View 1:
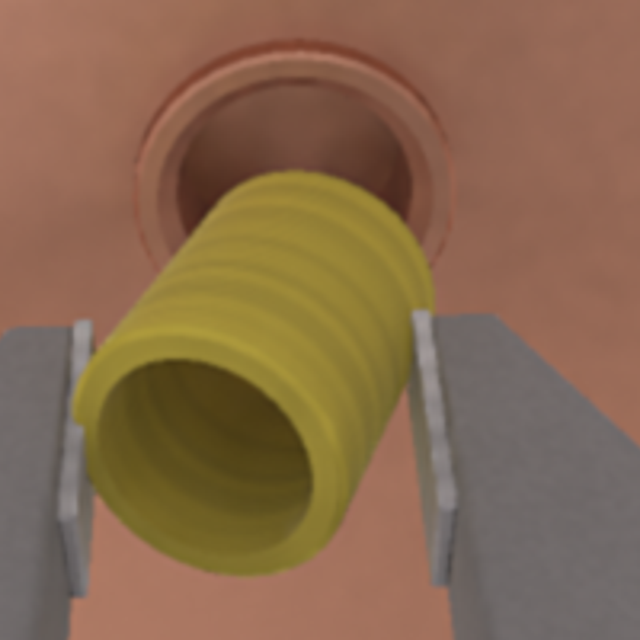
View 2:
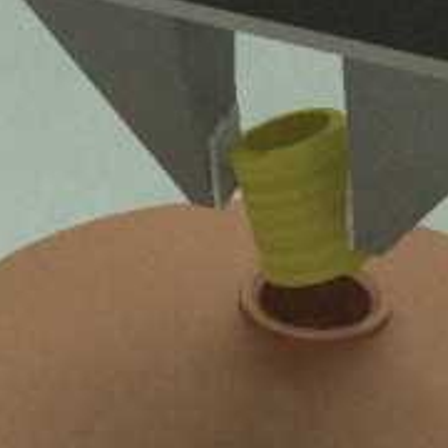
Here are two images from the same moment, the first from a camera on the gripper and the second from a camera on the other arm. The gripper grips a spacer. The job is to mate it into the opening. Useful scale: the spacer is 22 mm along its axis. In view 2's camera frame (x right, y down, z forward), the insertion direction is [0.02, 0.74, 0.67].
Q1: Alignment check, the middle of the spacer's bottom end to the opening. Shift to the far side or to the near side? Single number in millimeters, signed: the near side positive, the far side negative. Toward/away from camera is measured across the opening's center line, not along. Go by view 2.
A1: -2.7
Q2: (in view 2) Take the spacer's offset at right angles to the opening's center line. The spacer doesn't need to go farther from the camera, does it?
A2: Yes, it does.
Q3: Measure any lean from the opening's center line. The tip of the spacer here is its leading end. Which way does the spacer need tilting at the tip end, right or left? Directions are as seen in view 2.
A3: Left
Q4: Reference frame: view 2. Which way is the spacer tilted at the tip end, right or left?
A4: Right
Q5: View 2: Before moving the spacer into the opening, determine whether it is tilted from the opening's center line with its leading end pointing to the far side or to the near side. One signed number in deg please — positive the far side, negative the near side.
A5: -8
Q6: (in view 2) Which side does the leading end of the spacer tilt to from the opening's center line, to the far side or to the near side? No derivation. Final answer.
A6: near side
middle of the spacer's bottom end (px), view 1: (313, 284)
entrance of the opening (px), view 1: (295, 203)
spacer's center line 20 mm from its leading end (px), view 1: (213, 442)
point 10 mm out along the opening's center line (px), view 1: (300, 269)
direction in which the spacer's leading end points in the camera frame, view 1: [0.34, -0.36, 0.87]
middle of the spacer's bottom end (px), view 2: (319, 258)
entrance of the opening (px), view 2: (315, 291)
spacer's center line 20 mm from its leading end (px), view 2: (288, 141)
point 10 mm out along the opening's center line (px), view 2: (321, 239)
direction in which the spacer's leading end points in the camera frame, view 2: [0.32, 0.82, 0.48]
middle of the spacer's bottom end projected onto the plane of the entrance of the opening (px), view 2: (315, 300)
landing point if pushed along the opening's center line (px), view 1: (308, 230)
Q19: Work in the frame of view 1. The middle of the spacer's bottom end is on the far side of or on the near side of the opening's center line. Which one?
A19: far side
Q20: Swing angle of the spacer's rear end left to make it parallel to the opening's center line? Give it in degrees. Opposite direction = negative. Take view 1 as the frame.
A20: -21
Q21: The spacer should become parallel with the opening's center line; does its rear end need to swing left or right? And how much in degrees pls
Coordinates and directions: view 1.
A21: right, 21°
